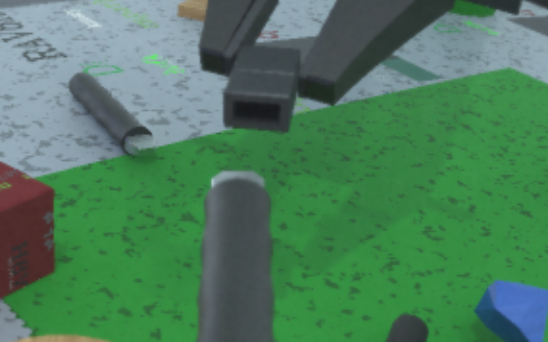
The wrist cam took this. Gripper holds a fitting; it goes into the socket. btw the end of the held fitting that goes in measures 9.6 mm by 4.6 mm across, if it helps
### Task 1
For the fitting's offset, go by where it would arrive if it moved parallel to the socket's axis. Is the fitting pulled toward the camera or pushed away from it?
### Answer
pushed

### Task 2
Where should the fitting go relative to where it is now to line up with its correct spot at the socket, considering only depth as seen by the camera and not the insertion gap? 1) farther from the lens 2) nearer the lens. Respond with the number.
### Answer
2

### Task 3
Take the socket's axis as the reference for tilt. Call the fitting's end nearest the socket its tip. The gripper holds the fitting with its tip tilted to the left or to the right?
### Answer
The tip is tilted to the left.

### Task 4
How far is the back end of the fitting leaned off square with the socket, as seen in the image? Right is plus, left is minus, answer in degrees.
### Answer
8°
